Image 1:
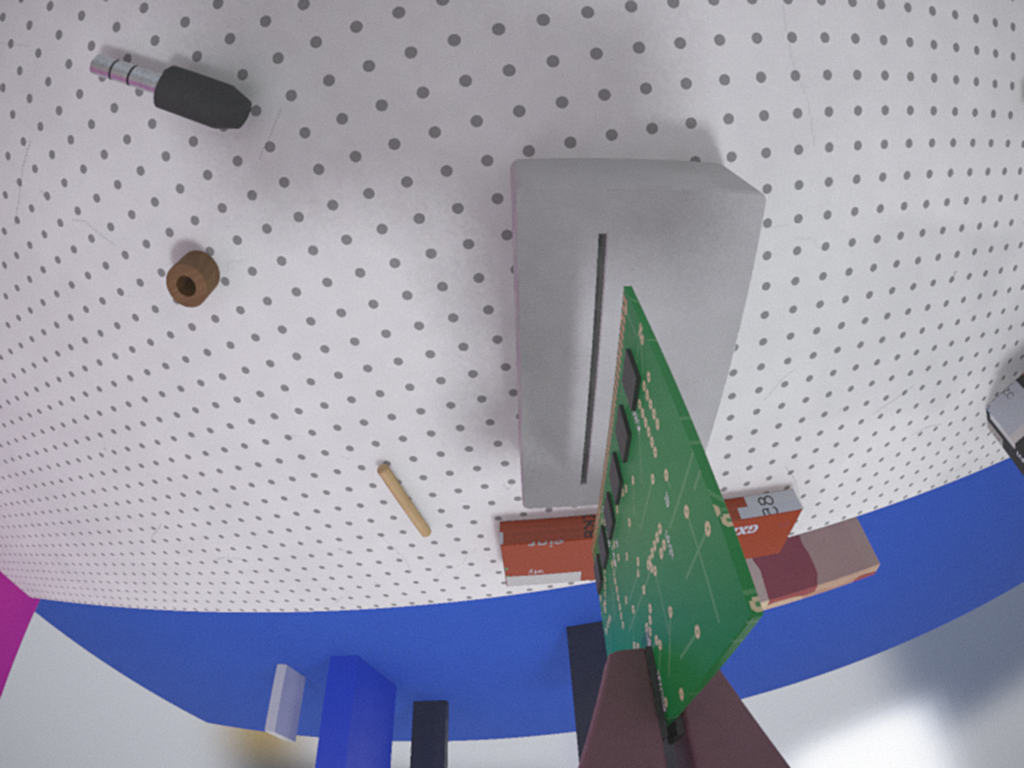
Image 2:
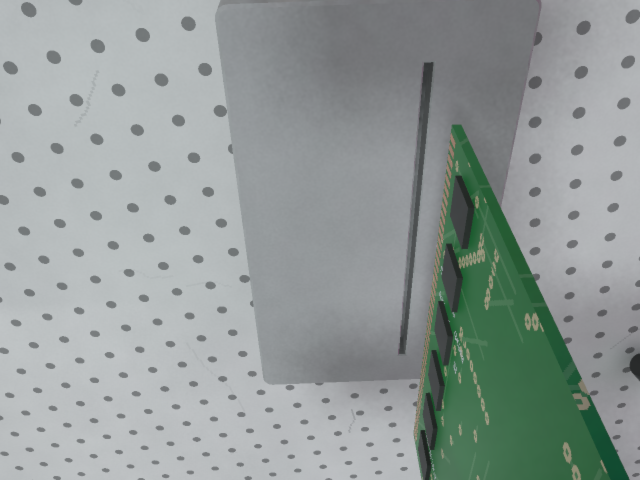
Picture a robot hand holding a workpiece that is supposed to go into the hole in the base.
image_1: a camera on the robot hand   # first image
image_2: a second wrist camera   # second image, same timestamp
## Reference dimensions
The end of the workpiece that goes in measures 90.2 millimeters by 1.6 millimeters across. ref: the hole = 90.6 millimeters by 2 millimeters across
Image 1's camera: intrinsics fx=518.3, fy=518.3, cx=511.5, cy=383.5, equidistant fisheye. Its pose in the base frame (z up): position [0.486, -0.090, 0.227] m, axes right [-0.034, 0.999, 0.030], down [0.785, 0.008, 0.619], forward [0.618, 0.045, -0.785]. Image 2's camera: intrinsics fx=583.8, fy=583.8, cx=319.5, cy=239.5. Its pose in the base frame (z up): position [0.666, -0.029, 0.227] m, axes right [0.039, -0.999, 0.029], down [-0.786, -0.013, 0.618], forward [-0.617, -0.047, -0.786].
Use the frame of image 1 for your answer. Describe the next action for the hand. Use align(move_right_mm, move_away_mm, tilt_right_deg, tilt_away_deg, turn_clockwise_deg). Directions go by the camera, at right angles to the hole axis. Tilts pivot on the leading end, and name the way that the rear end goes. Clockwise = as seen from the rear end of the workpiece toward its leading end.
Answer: align(-0.1, 0.1, 0, 0, 0)
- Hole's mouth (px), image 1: [592, 381]
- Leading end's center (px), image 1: [608, 447]
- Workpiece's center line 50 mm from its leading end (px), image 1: [648, 631]
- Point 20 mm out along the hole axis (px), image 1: [604, 429]
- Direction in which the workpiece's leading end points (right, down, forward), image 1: [-0.03, -0.62, 0.78]
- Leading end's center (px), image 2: [431, 312]
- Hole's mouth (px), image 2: [413, 236]
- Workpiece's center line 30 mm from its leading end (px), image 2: [462, 432]
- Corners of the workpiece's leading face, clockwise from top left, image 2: [450, 135], [459, 135], [419, 427], [413, 427]
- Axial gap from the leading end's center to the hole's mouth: 27 mm
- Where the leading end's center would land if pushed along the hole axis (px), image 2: [412, 236]
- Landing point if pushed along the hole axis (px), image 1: [593, 381]
